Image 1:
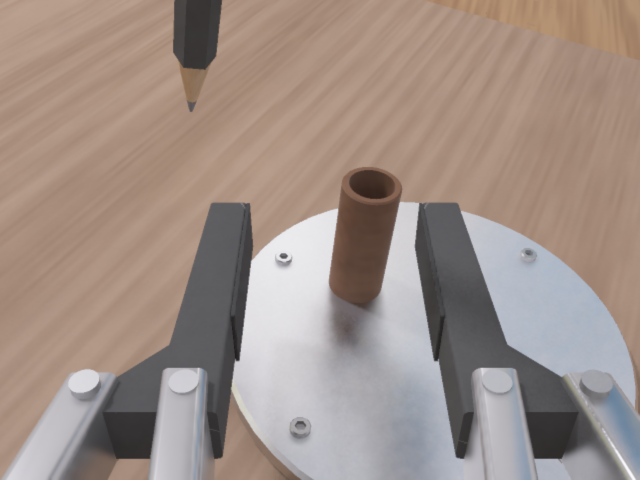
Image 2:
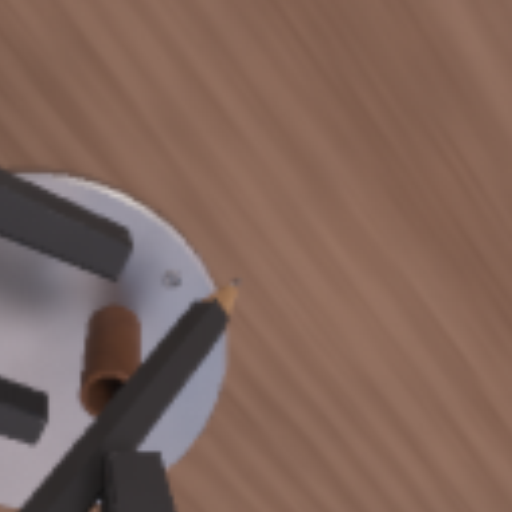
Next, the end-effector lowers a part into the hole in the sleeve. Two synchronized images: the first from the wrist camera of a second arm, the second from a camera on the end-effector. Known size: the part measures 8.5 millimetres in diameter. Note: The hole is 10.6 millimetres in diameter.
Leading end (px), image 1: [191, 110]
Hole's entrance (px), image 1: [372, 184]
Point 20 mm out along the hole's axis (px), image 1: [385, 107]
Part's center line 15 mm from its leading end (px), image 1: [194, 65]
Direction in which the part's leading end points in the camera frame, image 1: [-0.20, 0.45, 0.87]
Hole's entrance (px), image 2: [108, 396]
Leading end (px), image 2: [237, 280]
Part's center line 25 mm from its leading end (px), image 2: [196, 333]
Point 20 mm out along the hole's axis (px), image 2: [105, 446]
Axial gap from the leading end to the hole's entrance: 10.0 mm
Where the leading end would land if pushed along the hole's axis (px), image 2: [235, 259]
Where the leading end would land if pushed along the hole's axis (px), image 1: [192, 147]

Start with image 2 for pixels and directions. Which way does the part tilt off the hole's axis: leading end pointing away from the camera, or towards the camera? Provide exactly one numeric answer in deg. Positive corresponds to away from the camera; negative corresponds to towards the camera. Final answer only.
+3

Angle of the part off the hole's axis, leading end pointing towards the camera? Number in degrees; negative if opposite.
-3

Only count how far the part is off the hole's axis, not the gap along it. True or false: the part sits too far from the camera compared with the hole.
False

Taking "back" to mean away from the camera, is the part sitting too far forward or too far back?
too far forward

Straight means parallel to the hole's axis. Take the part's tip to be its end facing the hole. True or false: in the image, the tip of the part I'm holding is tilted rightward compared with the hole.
True

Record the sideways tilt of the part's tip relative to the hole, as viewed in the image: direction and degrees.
Right, 21°

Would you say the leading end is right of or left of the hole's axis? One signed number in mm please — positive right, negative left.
+27.5
